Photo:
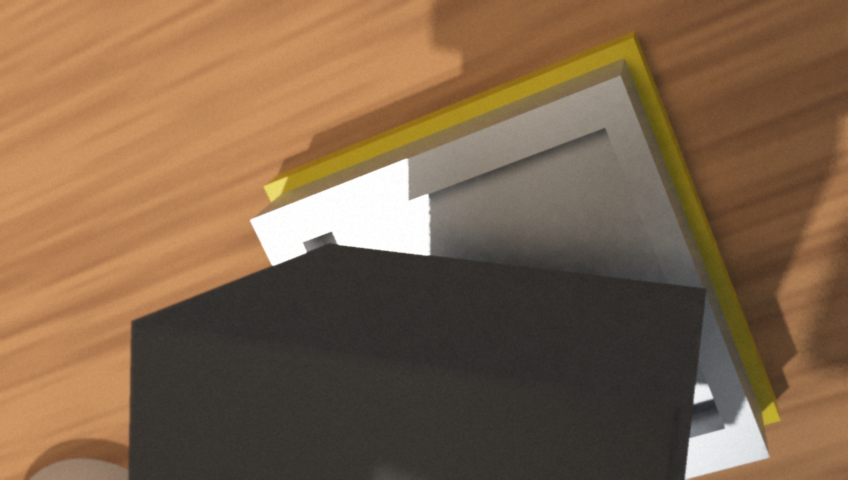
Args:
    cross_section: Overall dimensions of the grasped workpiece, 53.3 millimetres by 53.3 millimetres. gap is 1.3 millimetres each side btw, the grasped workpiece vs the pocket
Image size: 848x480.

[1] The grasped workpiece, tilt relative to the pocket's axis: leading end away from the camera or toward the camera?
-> Away
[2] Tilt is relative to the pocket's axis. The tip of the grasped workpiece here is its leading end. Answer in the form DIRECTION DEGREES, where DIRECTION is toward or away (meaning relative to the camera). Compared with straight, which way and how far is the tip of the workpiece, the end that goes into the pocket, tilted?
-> away 9
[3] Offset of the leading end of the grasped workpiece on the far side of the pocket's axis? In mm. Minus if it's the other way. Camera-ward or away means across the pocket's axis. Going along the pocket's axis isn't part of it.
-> 2
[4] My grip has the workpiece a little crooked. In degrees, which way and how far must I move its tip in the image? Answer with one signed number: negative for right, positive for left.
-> 7°
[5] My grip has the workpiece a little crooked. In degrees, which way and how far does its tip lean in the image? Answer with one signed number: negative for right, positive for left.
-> -7°
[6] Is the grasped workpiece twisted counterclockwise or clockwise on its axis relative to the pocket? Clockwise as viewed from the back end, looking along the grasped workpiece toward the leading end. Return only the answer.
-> Clockwise
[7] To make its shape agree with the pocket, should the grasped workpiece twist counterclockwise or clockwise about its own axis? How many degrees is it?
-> Counterclockwise, 25 deg
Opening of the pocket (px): [510, 334]
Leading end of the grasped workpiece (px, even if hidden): [494, 446]
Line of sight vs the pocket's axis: 26 deg
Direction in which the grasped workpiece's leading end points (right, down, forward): [0.29, -0.15, 0.95]
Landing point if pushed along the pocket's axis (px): [523, 347]
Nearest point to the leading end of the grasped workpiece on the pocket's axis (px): [478, 429]
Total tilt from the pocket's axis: 12 deg
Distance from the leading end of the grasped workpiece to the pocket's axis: 3 mm
